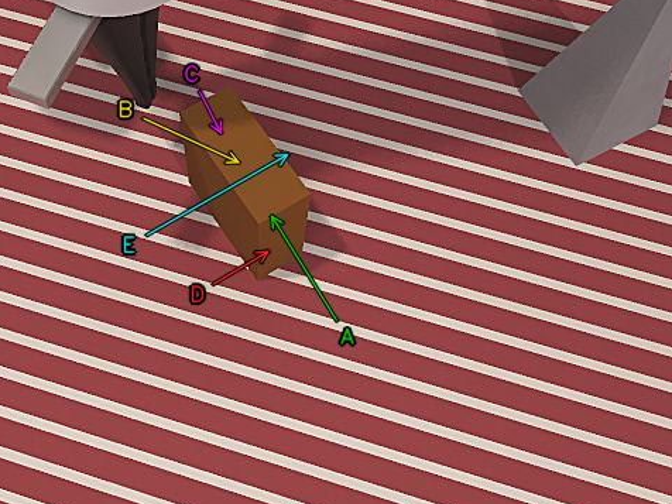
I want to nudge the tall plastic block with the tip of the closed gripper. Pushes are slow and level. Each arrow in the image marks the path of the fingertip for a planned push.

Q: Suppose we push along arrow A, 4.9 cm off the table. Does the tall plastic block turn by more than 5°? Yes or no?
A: No
